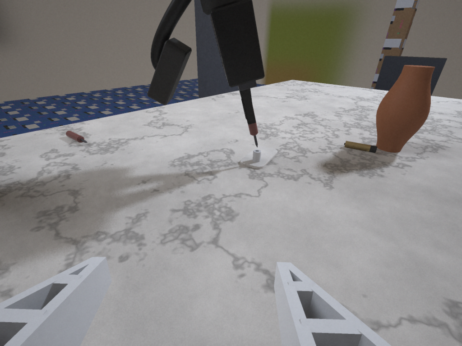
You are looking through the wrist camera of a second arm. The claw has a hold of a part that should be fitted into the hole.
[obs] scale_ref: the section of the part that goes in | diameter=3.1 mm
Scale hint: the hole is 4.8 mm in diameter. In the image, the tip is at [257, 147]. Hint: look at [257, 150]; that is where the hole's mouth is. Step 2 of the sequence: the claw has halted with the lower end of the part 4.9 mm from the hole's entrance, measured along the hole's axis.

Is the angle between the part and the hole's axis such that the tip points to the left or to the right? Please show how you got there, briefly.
Tip at [257, 147]
30 mm back along its center line: [252, 126]
If it were straight, that would be at [259, 125]
The difference has a component of 6.2 px to the left
At about 0.8 px/mm, that's 6.2 / 0.8 = 7.8 mm
Its top leans asin(7.8 / 30) = 15° that way, so its tip points to the right
Final answer: right
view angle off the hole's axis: 66°
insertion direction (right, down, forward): [-0.02, 0.87, 0.49]
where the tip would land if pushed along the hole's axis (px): [257, 150]
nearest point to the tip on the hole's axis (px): [257, 147]
